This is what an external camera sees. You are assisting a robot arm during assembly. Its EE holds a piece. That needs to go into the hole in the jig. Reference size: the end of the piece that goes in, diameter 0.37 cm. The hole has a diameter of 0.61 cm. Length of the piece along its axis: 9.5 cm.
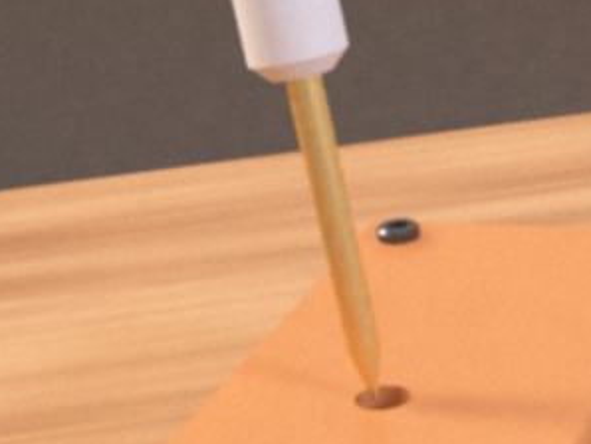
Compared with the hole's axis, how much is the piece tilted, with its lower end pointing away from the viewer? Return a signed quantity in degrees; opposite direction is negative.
-10
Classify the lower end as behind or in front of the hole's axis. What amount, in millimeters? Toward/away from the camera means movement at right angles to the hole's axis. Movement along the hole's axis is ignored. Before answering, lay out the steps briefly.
Lower end at (375, 398), hole at (383, 397)
Gap along the axis ≈ 0.2 mm
Pushed straight in, it lands at (375, 400)
Its miss has a component of 1.6 px toward the viewer
Scale that way ≈ 4.05 px/mm
Offset = 1.6 / 4.05 = 0.4 mm
Answer: 0.4 mm in front
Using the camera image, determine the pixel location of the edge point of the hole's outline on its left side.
(354, 401)
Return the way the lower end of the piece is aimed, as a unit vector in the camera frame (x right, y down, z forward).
[0.21, 0.97, 0.11]
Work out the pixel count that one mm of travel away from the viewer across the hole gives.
4.0
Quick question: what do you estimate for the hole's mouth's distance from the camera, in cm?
26.7 cm
